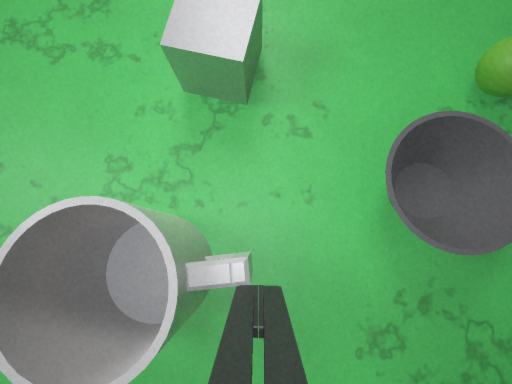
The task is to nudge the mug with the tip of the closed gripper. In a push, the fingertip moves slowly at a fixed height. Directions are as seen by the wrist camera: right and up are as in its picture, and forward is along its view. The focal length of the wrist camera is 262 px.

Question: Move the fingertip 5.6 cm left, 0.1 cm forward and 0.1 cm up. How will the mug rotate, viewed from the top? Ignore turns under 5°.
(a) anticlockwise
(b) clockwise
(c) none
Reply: c
